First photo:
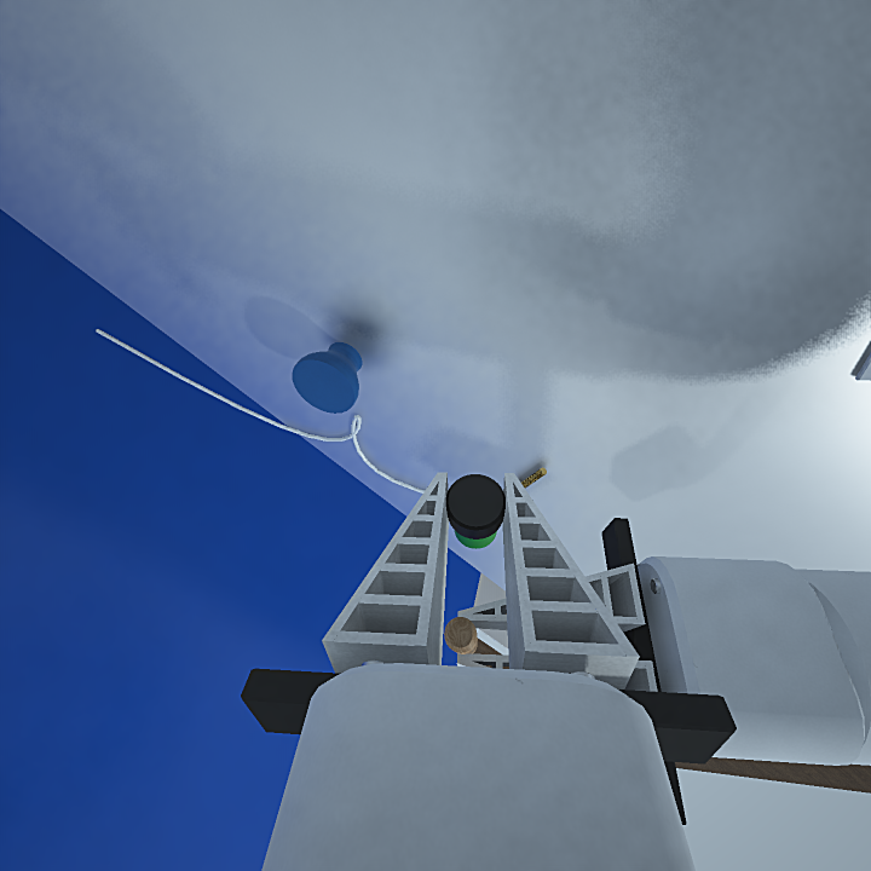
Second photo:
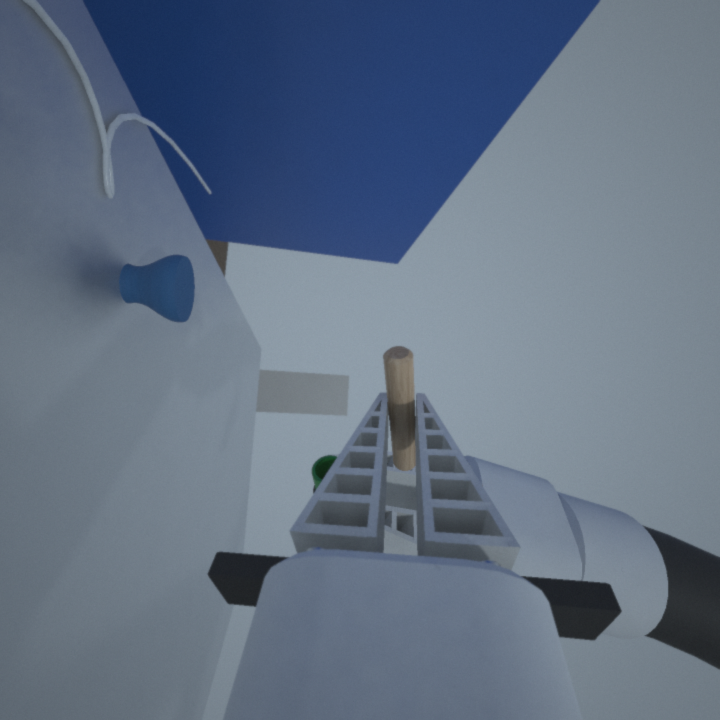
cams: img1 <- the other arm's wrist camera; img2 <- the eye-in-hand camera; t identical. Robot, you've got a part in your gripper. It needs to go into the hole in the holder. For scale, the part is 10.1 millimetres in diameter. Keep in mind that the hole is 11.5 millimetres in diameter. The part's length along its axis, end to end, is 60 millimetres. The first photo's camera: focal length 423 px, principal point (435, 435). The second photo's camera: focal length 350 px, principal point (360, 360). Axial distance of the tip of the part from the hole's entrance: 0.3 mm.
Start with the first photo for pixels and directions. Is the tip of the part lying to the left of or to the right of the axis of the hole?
Left

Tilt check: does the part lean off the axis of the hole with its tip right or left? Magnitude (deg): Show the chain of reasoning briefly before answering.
Tip at (460, 634)
50 mm back along its center line: (464, 642)
If it were straight, that would be at (464, 649)
The difference has a component of 1.1 px right
At about 2.47 px/mm, that's 1.1 / 2.47 = 0.4 mm
Its back end leans asin(0.4 / 50) = 0° that way
So: 0°

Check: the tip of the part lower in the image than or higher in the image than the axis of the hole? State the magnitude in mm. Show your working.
Tip at (460, 634), hole at (475, 527)
Gap along the axis ≈ 0.3 mm
Pushed straight in, it lands at (460, 634)
Its miss has a component of 105.6 px toward the bottom of the picture
Scale that way ≈ 3.2 px/mm
Offset = 105.6 / 3.2 = 33.0 mm
So: 33.0 mm lower

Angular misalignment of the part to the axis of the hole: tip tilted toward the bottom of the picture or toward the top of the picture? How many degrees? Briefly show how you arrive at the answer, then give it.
Tip at (460, 634)
50 mm back along its center line: (464, 642)
If it were straight, that would be at (464, 649)
The difference has a component of 7.0 px toward the top of the picture
At about 2.75 px/mm, that's 7.0 / 2.75 = 2.5 mm
Its back end leans asin(2.5 / 50) = 3° that way, so its tip points toward the bottom of the picture
So: 3° down
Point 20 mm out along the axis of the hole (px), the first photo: (475, 545)
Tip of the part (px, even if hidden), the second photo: (404, 462)
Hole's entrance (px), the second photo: (328, 468)
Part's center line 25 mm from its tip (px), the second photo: (402, 424)
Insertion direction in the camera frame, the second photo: [0.07, 0.79, 0.61]
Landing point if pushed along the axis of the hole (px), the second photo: (404, 463)
